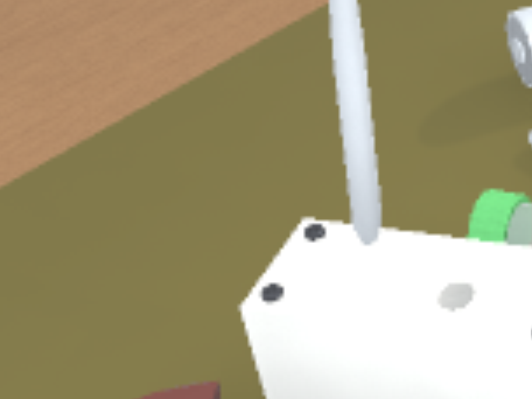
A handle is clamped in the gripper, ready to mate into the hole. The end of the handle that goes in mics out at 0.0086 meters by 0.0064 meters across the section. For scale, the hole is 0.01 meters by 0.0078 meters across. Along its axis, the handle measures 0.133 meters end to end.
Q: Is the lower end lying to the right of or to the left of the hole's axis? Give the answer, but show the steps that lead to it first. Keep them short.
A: Lower end at [369, 238], hole at [456, 295]
Gap along the axis ≈ 5.3 mm
Pushed straight in, it lands at [373, 256]
Its miss has a component of 74.8 px to the left
Scale that way ≈ 4.4 px/mm
Offset = 74.8 / 4.4 = 17.0 mm
Answer: Left

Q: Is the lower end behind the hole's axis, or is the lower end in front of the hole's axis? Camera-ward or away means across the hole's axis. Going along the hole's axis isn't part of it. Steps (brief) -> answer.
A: Lower end at [369, 238], hole at [456, 295]
Gap along the axis ≈ 5.3 mm
Pushed straight in, it lands at [373, 256]
Its miss has a component of 53.5 px away from the viewer
Scale that way ≈ 2.73 px/mm
Offset = 53.5 / 2.73 = 19.6 mm
Answer: Behind

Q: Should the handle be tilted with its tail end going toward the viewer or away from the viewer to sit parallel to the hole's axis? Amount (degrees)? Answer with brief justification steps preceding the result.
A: If it were straight, the handle would be seen about 53° from end-on
It's seen about 62° from end-on
Its tail end leans 62 - 53 = 9° away from the viewer, so its lower end points toward the viewer
Answer: Toward, 9°

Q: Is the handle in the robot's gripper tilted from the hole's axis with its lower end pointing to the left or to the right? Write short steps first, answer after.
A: Lower end at [369, 238]
50 mm back along its center line: [346, 34]
If it were straight, that would be at [331, 51]
The difference has a component of 16.9 px to the right
At about 4.78 px/mm, that's 16.9 / 4.78 = 3.5 mm
Its tail end leans asin(3.5 / 50) = 4° that way, so its lower end points to the left
Answer: Left
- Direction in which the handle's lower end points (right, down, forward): [0.03, 0.89, 0.46]
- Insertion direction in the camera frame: [0.07, 0.80, 0.60]
